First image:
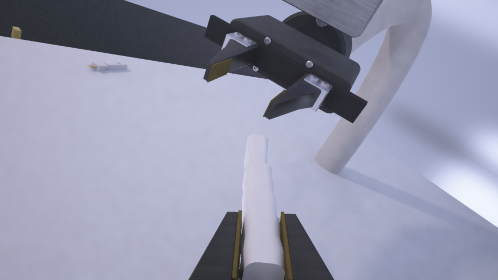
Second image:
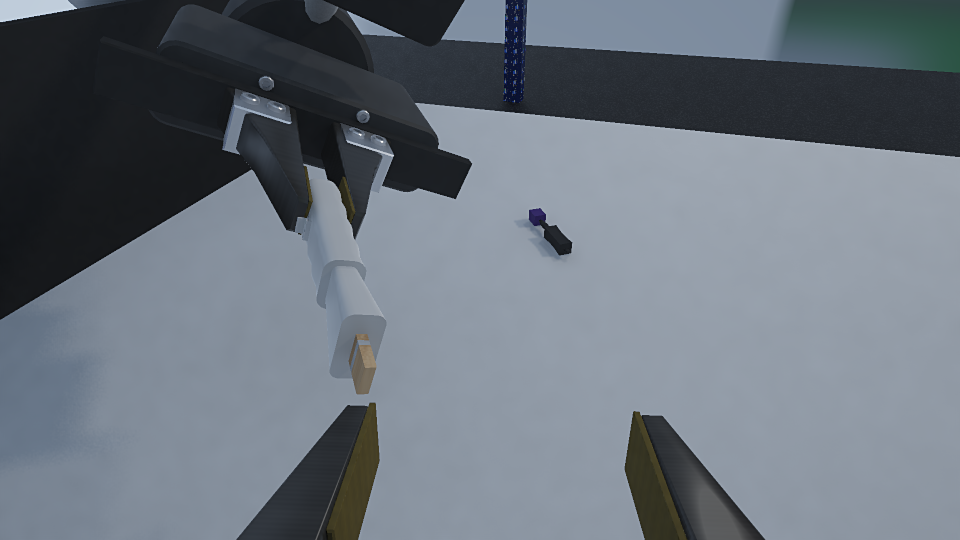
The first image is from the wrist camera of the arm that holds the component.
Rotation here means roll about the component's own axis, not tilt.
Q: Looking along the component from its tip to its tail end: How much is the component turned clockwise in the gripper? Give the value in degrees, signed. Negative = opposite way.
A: -6.8
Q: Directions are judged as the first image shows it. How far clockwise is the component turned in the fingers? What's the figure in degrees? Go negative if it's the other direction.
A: 6.8
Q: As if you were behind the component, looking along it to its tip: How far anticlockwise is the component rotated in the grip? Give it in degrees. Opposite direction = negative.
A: -6.8
